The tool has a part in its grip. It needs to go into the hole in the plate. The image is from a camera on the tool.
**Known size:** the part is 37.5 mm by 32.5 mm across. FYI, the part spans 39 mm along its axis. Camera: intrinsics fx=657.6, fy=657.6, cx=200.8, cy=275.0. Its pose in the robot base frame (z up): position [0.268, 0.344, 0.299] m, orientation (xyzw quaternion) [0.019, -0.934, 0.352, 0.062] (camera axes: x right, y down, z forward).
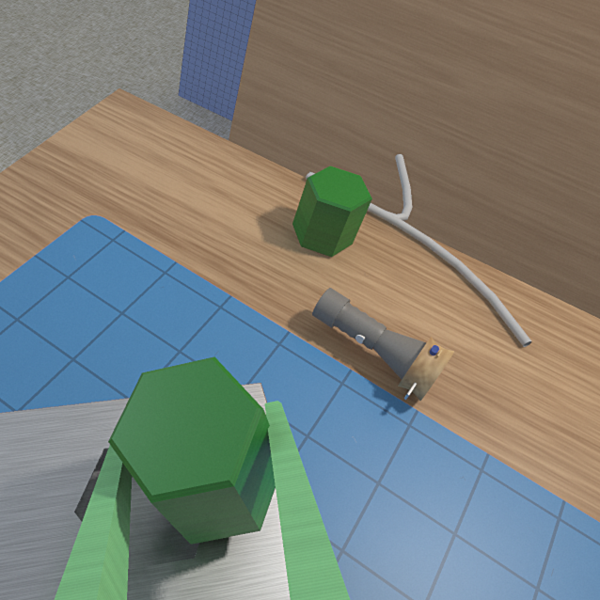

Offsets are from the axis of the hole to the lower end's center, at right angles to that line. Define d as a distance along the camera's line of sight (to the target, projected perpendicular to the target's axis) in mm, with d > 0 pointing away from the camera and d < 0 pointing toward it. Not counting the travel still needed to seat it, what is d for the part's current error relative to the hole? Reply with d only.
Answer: 8.9

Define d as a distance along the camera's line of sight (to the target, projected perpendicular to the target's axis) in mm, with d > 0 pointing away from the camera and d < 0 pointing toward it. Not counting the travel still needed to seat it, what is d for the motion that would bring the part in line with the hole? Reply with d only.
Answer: -8.9

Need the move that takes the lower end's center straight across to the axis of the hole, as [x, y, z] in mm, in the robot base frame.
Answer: [19.1, 4.6, 0.0]

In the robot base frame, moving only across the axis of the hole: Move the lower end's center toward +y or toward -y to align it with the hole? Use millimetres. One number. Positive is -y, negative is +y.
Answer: -4.6

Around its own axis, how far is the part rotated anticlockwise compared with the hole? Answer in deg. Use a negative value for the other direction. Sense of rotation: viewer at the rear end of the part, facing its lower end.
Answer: -5

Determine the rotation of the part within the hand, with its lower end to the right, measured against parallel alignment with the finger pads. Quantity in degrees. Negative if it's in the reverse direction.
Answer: 0

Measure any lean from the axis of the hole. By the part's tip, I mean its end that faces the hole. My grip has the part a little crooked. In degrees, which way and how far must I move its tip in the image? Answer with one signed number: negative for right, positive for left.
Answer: 19°

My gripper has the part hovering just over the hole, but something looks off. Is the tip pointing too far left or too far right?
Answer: Too far right.

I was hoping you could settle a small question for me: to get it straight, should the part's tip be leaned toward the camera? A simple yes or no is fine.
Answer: Yes

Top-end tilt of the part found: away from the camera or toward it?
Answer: The top end is tilted 10° toward the camera.

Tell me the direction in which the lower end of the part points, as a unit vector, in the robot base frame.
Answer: [-0.35, -0.09, -0.93]

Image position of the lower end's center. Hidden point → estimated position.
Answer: [218, 478]

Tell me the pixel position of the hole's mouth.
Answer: [147, 500]

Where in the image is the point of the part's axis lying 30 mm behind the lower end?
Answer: [192, 437]

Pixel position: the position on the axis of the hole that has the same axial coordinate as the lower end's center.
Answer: [148, 491]

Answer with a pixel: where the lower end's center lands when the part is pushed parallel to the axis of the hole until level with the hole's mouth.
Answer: [214, 488]
